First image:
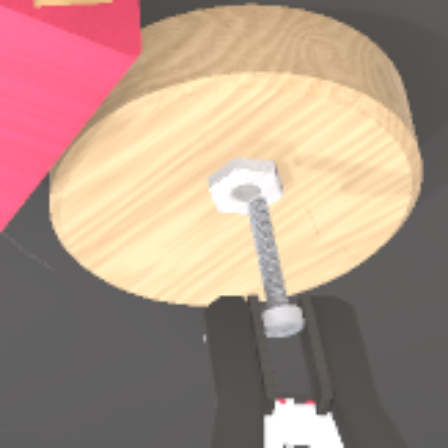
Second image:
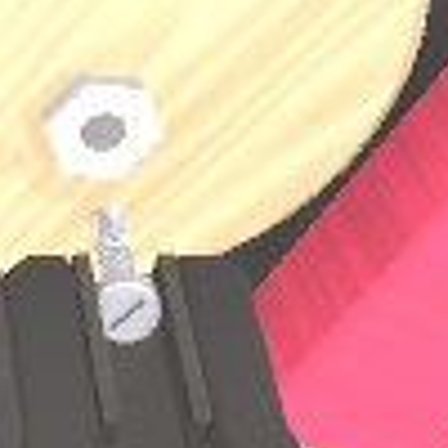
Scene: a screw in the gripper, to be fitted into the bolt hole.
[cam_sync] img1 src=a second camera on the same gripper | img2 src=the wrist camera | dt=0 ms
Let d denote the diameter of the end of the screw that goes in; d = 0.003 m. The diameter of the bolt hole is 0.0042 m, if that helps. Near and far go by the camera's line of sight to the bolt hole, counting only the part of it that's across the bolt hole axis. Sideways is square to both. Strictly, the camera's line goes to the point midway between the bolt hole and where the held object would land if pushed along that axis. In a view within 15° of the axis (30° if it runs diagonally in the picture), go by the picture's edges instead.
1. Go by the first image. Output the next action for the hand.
Swing the screw's tail end 4° to the left and 12° nearer to the camera, pivoting on its tip. Move the screw 1.3 mm to the left and 5.4 mm further from the camera. Then slide it straight in.
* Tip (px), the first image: [256, 201]
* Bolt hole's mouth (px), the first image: [246, 194]
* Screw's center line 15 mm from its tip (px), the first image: [277, 299]
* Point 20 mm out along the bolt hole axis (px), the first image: [260, 309]
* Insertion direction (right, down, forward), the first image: [0.01, -0.85, 0.53]
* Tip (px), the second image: [107, 217]
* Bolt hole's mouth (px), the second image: [104, 135]
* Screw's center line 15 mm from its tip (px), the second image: [121, 289]
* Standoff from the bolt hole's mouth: 5.5 mm
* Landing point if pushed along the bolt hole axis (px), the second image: [97, 184]
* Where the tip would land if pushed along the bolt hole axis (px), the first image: [252, 170]
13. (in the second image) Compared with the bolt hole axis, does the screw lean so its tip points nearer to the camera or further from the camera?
Further
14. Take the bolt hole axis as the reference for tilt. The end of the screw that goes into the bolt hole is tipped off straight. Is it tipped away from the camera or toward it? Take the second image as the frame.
away
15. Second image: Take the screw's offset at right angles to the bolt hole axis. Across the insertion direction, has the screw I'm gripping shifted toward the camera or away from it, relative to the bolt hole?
It has shifted away from the camera.
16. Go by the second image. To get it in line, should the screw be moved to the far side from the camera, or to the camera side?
To the camera side, 5.1 mm.
